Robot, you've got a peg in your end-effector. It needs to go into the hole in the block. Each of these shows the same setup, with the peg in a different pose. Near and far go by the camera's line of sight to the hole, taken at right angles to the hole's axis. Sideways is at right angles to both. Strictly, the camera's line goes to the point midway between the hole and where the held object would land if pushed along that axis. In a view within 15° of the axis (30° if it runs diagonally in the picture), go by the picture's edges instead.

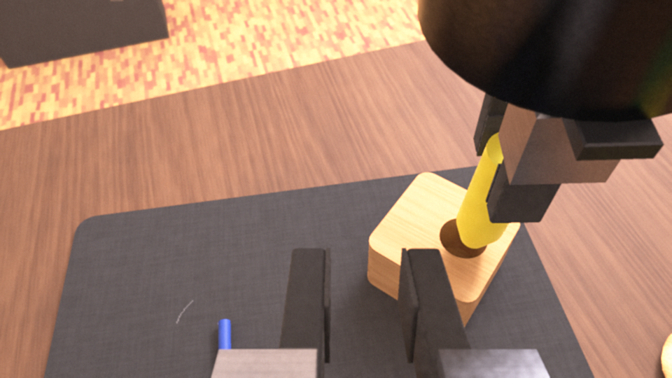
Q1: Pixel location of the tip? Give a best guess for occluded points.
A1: [472, 237]

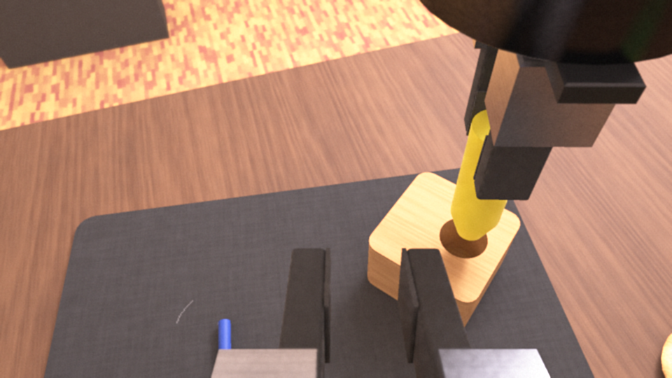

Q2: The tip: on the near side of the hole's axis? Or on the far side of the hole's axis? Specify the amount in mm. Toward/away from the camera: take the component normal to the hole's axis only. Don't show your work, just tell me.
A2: Near side, 0.9 mm

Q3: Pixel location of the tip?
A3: [469, 230]

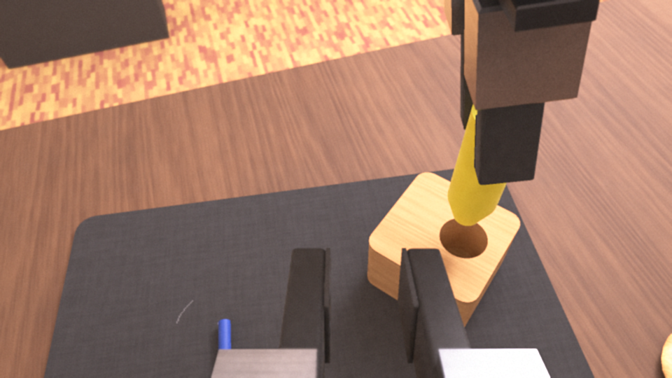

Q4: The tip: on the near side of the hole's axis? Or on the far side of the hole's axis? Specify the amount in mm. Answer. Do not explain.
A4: Far side, 2.4 mm

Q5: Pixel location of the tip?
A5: [466, 215]

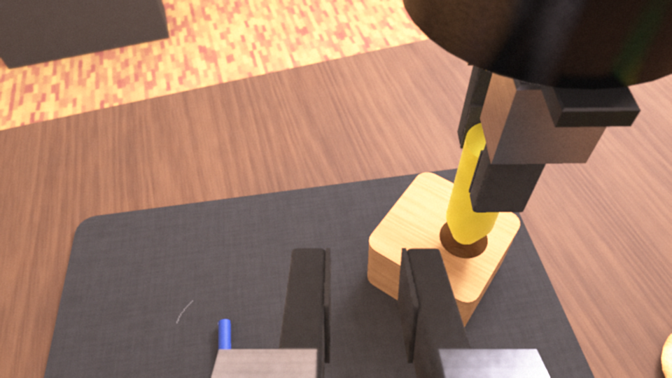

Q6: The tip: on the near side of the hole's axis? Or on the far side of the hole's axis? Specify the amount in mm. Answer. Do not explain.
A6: 0.0 mm

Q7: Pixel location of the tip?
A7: [464, 233]

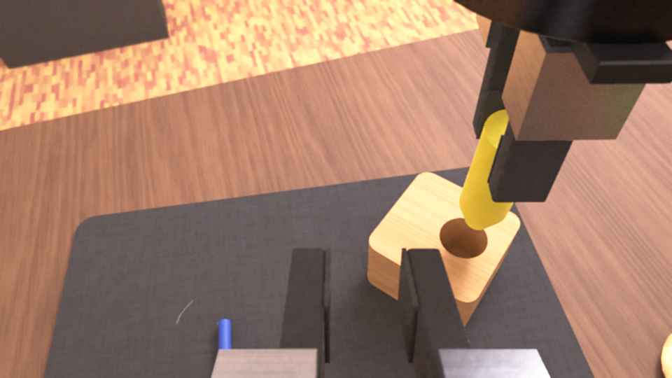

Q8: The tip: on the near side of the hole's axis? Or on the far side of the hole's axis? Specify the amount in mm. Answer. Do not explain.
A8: Far side, 5.4 mm

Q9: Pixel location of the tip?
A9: [477, 218]

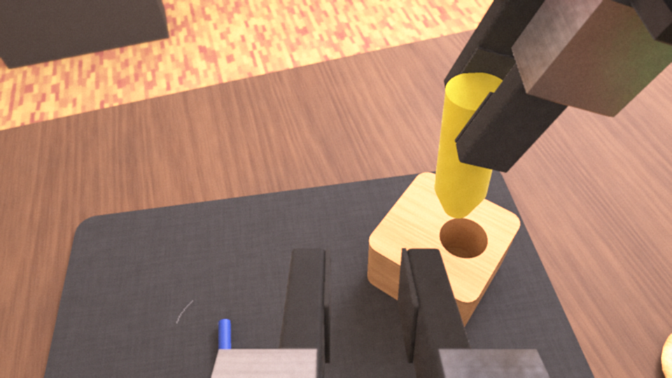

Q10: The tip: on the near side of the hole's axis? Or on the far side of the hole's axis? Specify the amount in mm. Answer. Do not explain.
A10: Near side, 3.0 mm

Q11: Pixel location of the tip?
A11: [456, 207]

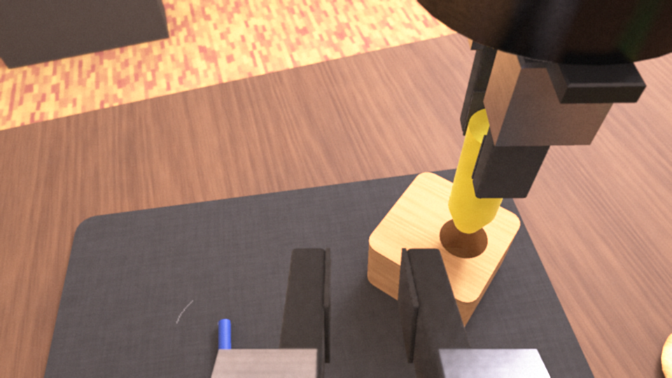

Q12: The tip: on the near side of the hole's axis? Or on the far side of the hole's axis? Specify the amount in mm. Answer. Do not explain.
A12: Far side, 3.9 mm

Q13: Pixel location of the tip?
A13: [467, 222]

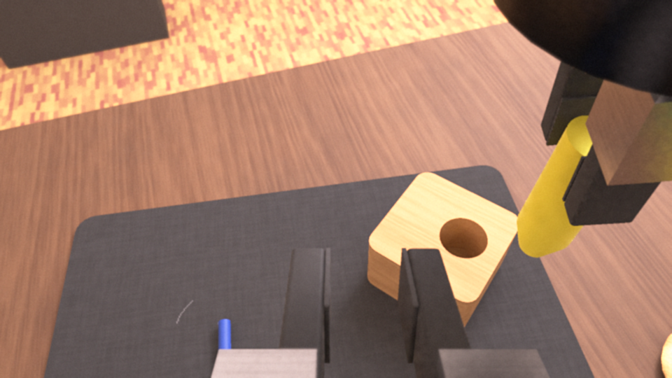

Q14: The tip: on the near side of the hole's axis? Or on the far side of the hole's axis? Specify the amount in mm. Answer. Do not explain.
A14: Near side, 6.5 mm

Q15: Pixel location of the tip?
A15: [533, 244]
